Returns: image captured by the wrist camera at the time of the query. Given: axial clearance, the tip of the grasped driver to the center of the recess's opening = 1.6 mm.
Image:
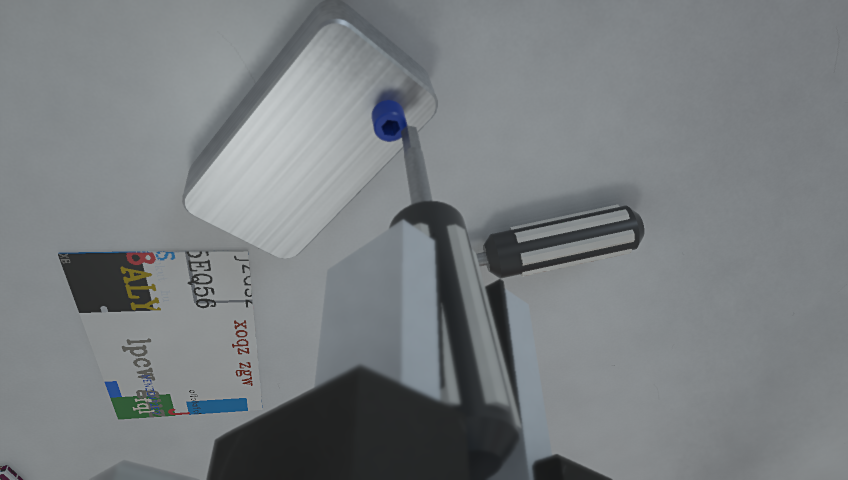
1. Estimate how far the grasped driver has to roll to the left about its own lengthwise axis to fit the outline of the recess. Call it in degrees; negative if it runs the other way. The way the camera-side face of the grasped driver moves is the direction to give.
2.2
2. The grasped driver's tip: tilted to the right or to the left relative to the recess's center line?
Right
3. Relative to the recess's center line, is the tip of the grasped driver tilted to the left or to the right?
Right
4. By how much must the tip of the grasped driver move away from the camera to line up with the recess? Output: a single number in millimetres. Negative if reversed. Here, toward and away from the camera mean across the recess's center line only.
-2
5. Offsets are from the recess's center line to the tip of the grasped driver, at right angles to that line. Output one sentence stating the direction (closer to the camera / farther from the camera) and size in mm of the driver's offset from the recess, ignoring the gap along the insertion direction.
The driver is 2 mm farther from the camera.
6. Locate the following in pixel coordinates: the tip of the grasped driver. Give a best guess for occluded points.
(409, 132)
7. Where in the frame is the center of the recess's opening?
(390, 128)
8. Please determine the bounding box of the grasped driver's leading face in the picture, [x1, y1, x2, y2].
[400, 124, 418, 139]
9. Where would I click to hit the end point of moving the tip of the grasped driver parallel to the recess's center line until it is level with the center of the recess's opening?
(408, 129)
